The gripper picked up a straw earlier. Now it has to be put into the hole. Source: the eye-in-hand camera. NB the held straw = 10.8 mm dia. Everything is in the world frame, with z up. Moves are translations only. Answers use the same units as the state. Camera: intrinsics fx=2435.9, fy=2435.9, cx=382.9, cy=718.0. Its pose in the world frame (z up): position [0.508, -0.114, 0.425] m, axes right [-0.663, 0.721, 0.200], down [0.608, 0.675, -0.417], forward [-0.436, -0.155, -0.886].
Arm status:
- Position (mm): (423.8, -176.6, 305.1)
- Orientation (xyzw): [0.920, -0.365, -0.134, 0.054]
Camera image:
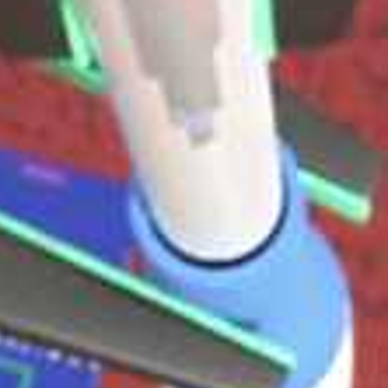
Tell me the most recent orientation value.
[0.920, -0.365, -0.134, 0.054]
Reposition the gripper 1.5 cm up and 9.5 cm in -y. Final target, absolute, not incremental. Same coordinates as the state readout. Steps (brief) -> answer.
Now at (423.8, -176.6, 305.1)
Move by (0.0, -95.0, 15.0)
x: 423.8 + 0.0 = 423.8
y: -176.6 - 95.0 = -271.6
z: 305.1 + 15.0 = 320.1
So: (423.8, -271.6, 320.1)
